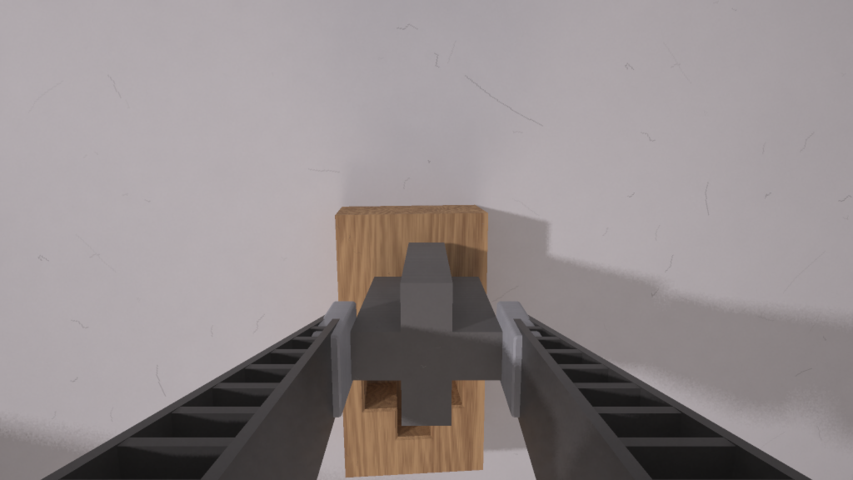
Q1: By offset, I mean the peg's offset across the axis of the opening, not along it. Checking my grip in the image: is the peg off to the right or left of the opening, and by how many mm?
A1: Right, 11.3 mm
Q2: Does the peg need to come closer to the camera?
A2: No.
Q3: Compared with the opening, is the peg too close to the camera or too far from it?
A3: Too close
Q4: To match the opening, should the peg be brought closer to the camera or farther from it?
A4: Farther
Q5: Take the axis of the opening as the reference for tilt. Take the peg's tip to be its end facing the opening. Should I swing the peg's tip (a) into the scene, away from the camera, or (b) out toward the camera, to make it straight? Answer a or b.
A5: b
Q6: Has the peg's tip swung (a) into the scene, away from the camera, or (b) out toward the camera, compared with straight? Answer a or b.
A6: a
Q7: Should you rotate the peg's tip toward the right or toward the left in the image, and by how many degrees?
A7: Toward the left, 4°
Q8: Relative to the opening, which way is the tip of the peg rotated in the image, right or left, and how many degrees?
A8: Right, 4 degrees
